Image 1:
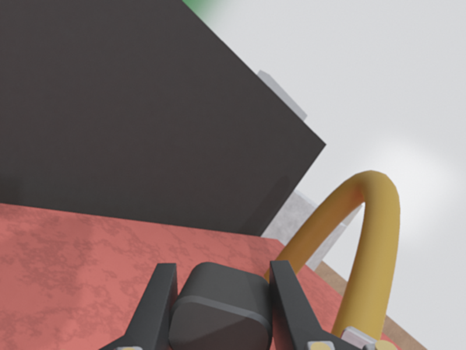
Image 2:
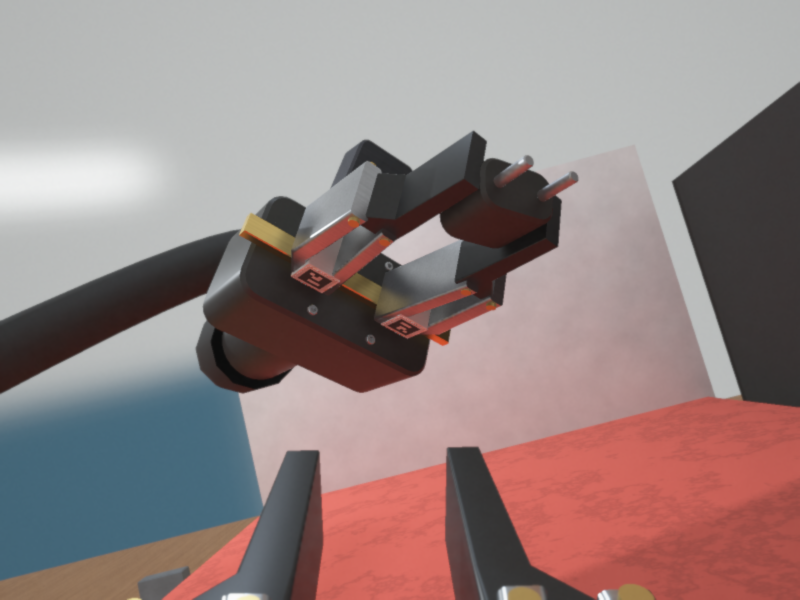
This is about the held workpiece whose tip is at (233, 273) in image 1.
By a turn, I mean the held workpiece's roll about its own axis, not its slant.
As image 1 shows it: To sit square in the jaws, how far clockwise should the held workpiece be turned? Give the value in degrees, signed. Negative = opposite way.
-14

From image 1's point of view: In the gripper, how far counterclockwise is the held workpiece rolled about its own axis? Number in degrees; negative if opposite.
-14
